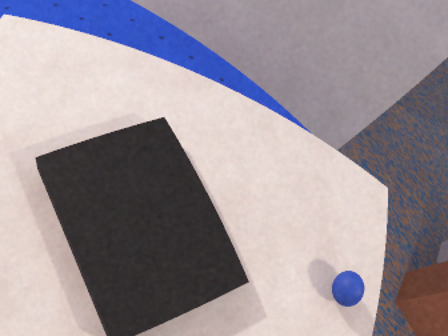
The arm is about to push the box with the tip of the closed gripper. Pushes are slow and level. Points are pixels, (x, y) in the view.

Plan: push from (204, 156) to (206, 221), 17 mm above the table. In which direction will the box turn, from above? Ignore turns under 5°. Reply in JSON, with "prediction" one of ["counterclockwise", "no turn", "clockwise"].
{"prediction": "clockwise"}
